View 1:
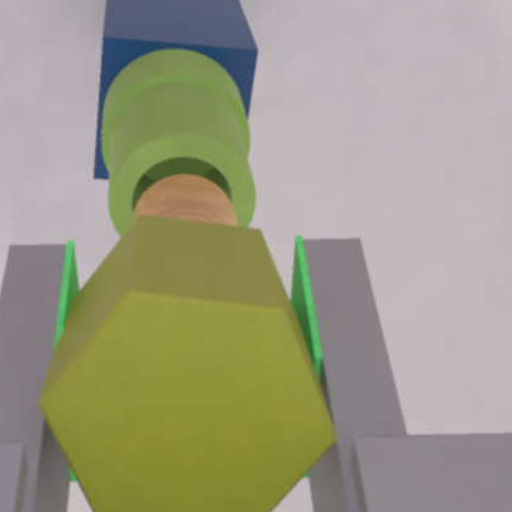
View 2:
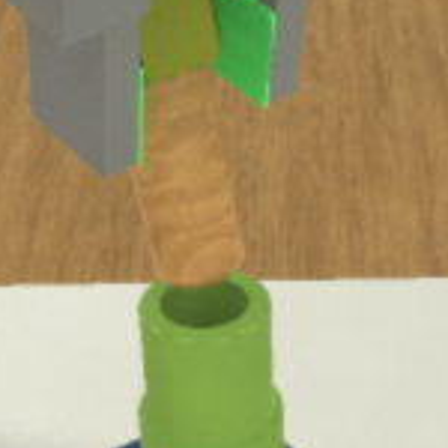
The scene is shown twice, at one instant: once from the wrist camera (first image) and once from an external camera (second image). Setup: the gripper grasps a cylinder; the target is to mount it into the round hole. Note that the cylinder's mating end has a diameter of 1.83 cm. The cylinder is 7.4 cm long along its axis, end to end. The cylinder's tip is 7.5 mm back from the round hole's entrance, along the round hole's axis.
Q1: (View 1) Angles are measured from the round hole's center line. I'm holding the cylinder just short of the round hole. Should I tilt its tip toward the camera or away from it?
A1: Toward the camera.

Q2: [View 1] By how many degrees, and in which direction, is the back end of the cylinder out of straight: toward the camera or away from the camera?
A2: 12°, toward the camera
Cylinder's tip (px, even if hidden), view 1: (184, 221)
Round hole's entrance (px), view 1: (182, 202)
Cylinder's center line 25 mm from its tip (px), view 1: (185, 267)
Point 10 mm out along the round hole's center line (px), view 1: (184, 228)
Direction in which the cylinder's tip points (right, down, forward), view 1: [0.00, -0.28, 0.96]
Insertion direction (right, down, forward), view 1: [-0.04, -0.47, 0.88]
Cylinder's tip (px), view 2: (202, 271)
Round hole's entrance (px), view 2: (204, 302)
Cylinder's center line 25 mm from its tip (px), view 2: (176, 159)
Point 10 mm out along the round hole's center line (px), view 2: (201, 261)
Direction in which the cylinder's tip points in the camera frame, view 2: [0.20, 0.89, 0.42]
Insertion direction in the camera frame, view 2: [0.04, 0.84, 0.55]
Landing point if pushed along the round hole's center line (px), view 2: (204, 302)
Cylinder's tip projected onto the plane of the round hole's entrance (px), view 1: (182, 202)

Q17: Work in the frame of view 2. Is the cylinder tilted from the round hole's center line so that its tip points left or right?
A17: Right

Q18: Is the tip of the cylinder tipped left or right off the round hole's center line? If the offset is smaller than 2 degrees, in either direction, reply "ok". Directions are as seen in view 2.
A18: Right
